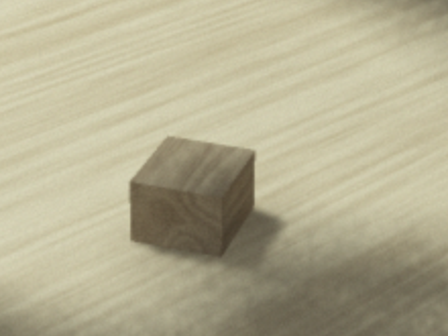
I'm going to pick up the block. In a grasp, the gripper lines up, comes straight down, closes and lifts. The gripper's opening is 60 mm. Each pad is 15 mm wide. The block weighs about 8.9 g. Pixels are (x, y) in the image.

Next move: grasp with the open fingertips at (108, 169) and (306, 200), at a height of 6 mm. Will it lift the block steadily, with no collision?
Yes.
